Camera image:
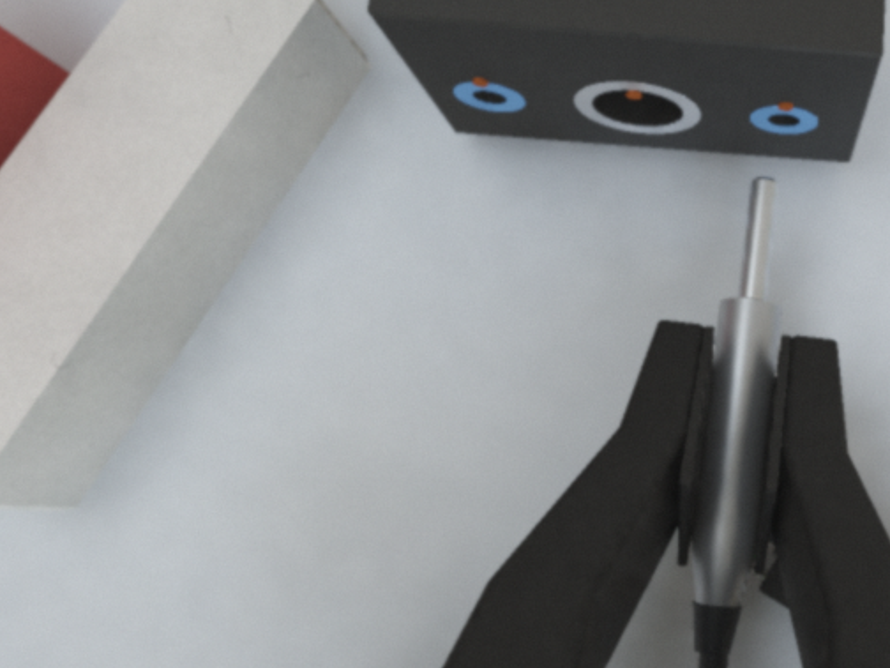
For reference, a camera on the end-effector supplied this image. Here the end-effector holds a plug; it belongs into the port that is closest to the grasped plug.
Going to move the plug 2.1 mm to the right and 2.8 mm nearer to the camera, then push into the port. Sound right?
Not yet. Swing the plug's rear end 2 deg to the right, pivoting on its leading end. Then make that move, and push it straight in.

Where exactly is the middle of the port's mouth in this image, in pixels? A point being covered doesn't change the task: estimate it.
[784, 120]

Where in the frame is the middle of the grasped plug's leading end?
[765, 179]

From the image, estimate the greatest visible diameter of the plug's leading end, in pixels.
20

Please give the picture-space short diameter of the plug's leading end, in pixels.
6

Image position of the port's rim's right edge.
[800, 121]

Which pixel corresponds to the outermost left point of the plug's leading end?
[755, 178]

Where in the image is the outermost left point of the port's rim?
[767, 118]

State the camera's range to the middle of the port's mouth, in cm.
14.3 cm

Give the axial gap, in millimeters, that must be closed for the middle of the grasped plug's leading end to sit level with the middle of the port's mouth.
7.9 mm

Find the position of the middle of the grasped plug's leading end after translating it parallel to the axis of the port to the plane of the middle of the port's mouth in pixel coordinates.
[768, 126]
